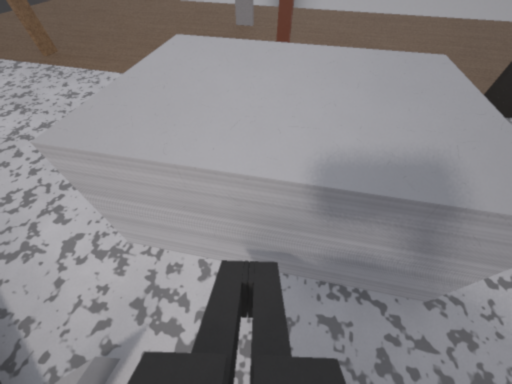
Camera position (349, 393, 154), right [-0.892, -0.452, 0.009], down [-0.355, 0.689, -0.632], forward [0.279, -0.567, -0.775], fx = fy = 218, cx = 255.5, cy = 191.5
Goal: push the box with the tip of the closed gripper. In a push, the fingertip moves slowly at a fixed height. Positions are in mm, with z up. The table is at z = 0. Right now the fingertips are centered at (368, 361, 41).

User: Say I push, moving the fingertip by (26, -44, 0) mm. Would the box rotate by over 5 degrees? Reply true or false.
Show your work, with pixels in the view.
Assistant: The push goes from (249, 276) to (245, 197).
In the view, it goes mostly up.
The center of mass is at (284, 150). Projected to the push's height, it's at (283, 155).
The push's line passes left of the center of mass.
Pushing up, left of the center of mass, turns it clockwise.
Answer: true

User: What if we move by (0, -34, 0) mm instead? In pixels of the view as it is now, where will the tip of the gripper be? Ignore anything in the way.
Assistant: (275, 225)
